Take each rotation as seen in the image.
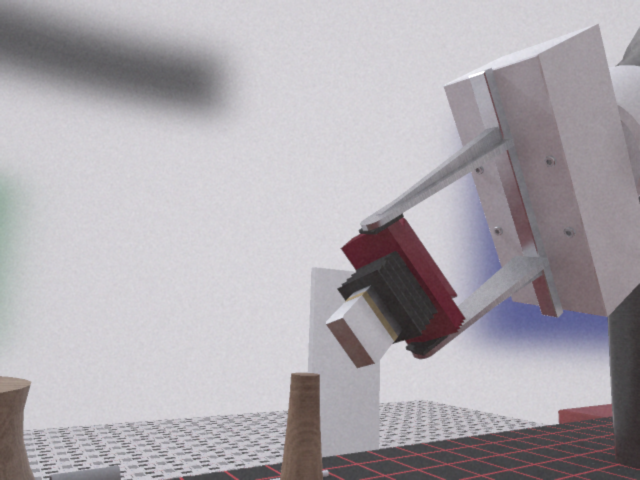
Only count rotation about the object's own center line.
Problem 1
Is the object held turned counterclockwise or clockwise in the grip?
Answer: counterclockwise
